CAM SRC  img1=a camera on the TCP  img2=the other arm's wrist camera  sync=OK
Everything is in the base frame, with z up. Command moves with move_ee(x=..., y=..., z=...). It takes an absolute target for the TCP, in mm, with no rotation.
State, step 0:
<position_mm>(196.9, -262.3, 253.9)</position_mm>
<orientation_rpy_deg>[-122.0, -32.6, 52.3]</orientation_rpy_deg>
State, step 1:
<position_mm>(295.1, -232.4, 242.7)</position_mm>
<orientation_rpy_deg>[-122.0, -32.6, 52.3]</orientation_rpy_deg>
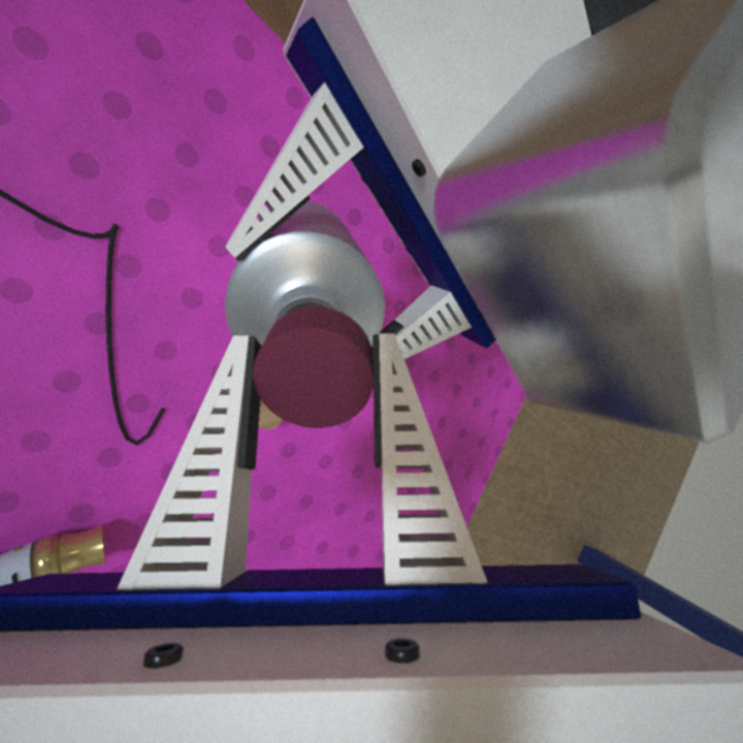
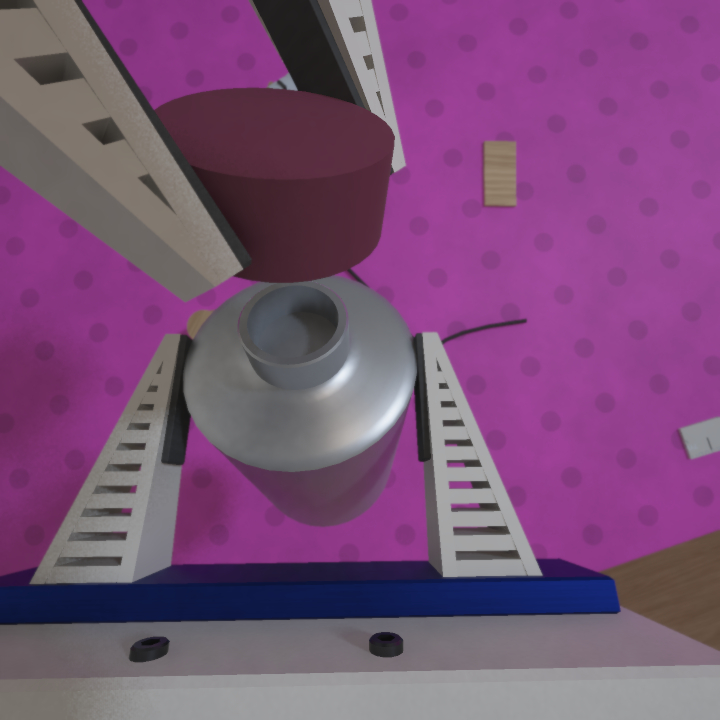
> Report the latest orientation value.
[-122.0, -32.6, 52.3]
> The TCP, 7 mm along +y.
move_ee(x=295.1, y=-225.4, z=242.7)
